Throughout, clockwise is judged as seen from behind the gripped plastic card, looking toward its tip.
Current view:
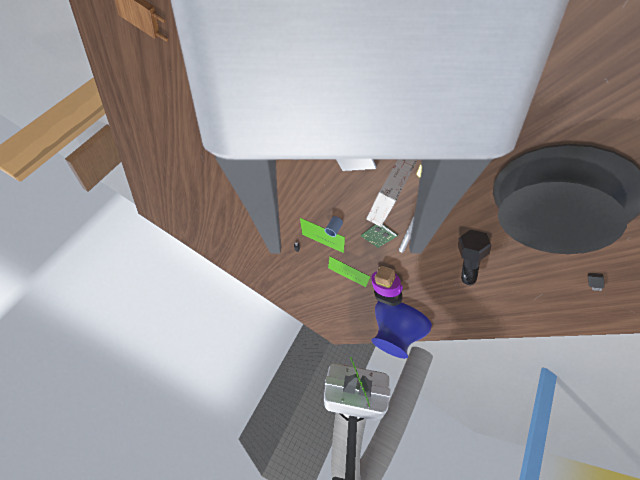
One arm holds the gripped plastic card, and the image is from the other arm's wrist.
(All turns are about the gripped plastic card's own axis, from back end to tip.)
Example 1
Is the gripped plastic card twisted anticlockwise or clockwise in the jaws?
clockwise
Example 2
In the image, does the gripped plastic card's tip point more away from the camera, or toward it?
toward
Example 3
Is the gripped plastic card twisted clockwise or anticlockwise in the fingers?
clockwise
